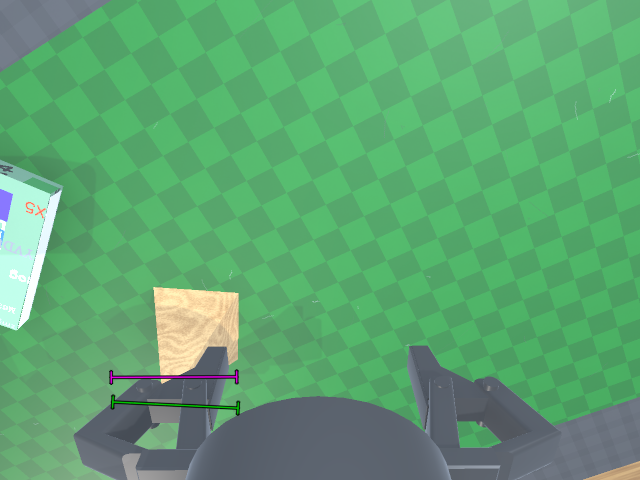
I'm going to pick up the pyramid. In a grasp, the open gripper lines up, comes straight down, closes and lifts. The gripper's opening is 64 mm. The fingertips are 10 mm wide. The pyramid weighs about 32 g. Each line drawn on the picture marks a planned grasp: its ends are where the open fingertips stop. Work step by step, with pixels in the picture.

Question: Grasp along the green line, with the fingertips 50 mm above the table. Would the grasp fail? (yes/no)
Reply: Open fingertips: (112, 402) and (238, 408)
Way in: clear.
Between the pads: nothing. They close 3 mm to the side of it.
Answer: yes
